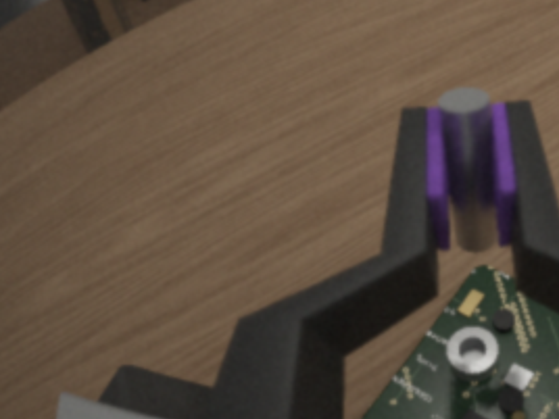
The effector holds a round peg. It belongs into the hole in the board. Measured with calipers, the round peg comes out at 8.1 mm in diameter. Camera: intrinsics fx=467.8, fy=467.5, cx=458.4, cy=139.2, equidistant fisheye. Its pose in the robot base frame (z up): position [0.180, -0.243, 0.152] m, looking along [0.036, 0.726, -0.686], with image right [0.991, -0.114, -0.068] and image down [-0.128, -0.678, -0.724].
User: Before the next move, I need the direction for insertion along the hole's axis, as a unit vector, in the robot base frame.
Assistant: [0.00, 0.00, -1.00]
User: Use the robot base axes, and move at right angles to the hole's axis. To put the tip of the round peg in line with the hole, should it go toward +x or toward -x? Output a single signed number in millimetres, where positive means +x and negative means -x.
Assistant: -3.5
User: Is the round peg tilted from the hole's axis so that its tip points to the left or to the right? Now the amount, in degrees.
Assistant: right, 0.3°
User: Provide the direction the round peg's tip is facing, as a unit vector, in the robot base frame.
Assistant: [0.00, -0.17, -0.98]
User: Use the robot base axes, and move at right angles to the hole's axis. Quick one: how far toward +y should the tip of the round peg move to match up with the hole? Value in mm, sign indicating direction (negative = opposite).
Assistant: 0.1
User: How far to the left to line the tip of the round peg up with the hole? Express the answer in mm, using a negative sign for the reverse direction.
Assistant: 3.5
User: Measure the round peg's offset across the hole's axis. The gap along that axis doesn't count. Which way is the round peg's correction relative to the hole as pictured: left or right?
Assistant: Left
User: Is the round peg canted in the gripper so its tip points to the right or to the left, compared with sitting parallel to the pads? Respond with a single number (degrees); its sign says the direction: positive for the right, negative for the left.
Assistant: 1.3
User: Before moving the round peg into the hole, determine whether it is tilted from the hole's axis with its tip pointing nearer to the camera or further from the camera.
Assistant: nearer
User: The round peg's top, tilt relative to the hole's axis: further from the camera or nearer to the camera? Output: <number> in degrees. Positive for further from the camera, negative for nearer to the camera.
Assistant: 10.0
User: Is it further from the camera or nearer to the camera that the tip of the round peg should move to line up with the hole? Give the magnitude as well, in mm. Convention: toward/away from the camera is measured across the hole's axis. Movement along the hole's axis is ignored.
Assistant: nearer, 0.1 mm
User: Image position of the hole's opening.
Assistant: (472,349)
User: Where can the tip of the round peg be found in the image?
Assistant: (476,237)
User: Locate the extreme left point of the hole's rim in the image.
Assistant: (458,350)
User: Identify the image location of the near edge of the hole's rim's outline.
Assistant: (473,362)
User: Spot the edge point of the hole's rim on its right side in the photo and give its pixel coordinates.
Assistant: (486,347)
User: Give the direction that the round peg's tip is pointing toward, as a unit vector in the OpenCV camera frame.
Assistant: [0.09, 0.83, 0.55]
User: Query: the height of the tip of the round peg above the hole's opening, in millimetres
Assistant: 60.6 mm
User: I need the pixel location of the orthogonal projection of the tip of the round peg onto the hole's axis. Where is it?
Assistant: (458,239)
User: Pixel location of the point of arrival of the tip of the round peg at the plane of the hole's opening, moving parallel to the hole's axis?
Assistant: (483,348)
